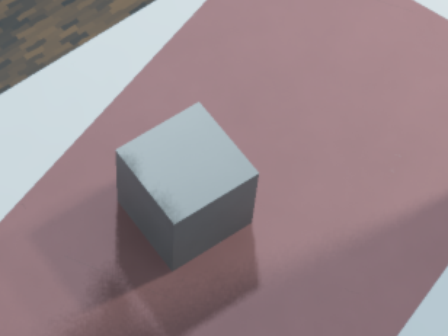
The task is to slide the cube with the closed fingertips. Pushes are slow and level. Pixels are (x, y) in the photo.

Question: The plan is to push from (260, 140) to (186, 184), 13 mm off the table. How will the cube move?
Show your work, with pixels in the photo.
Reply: In the photo, it goes mostly left.
The center of mass is at (185, 187). Projected to the push's height, it's at (184, 201).
The push's line passes above the center of mass.
Pushing left, above the center of mass, turns it counterclockwise.
Answer: It slides, and turns counterclockwise by about 40° (seen from above).
